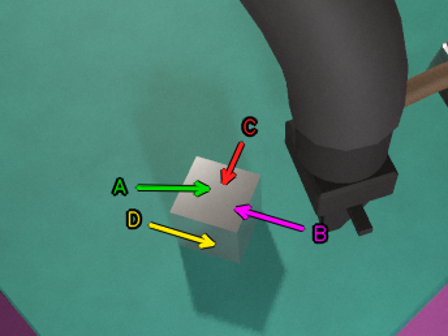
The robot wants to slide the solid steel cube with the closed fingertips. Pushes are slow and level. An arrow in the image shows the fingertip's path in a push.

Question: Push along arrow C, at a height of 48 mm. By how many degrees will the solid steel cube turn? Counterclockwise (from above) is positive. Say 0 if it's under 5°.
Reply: 0
